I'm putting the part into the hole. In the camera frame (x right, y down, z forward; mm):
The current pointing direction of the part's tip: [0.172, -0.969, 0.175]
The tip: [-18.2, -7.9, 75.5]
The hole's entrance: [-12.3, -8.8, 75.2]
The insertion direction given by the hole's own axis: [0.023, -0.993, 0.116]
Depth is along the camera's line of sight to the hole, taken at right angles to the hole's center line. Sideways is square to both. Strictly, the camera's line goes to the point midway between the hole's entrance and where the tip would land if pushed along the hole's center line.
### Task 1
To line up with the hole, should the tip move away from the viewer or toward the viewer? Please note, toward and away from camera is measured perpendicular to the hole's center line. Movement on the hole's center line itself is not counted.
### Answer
Toward
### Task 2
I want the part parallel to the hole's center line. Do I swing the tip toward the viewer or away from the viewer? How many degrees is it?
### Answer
Toward, 2 degrees
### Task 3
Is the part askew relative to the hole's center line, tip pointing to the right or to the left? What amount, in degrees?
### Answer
Right, 9 degrees
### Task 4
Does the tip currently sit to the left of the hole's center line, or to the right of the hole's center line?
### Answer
Left
